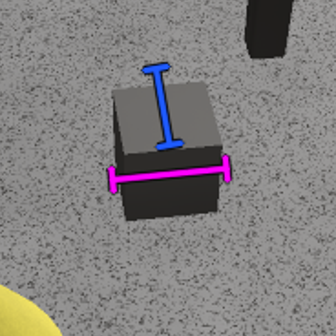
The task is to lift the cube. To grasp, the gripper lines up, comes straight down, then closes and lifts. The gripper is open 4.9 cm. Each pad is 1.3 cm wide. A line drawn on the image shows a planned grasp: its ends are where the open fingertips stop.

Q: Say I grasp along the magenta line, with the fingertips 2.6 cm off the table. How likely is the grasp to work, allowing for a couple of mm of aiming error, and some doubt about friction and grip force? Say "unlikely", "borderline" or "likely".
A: likely
